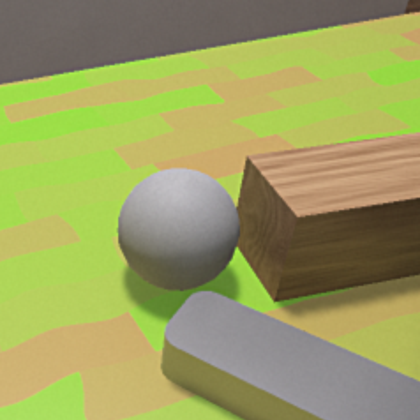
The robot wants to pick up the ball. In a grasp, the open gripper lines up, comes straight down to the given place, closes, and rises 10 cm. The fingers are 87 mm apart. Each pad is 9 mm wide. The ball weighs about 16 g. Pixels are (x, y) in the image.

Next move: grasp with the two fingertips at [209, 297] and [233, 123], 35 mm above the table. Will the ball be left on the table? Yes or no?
Yes
